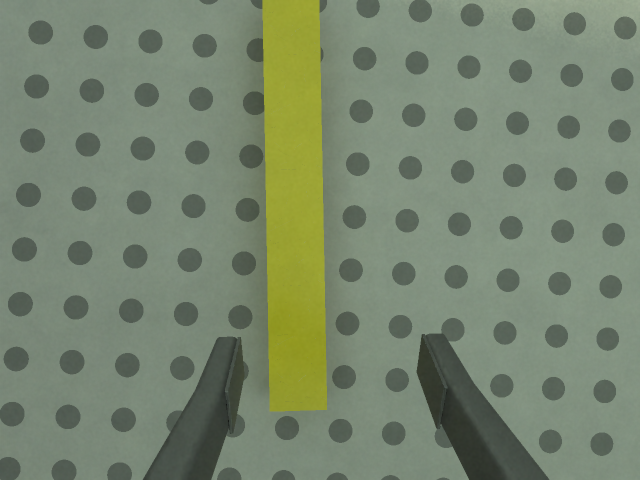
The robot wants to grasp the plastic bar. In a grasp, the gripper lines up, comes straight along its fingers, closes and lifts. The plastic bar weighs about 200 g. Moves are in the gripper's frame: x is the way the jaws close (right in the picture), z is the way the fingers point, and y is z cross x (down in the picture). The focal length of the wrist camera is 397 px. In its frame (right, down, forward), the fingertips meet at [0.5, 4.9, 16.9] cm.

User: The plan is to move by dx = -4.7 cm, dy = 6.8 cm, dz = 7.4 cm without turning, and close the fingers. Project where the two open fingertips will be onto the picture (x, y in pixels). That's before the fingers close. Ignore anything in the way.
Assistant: [195, 362] and [309, 360]

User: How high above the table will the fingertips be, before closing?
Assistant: 0.6 cm

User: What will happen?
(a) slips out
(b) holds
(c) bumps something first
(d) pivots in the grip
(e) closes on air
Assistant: c

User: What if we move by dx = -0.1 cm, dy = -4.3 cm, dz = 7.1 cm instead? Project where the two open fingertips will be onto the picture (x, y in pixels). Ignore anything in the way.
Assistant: [254, 204] and [391, 203]

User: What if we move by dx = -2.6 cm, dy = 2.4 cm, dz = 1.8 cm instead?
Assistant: [198, 370] and [352, 367]

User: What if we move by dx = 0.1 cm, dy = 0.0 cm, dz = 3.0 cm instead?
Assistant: [253, 315] and [405, 312]

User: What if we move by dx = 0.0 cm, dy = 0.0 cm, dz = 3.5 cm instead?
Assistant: [253, 308] and [400, 306]

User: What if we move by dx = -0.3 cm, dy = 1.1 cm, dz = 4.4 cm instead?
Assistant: [250, 316] and [390, 314]

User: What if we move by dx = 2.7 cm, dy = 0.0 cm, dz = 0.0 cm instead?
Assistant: [307, 355] and [481, 352]

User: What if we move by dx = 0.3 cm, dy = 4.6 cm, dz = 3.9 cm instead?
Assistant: [264, 373] and [397, 371]

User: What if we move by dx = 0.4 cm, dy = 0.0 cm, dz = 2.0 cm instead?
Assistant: [258, 327] and [416, 325]
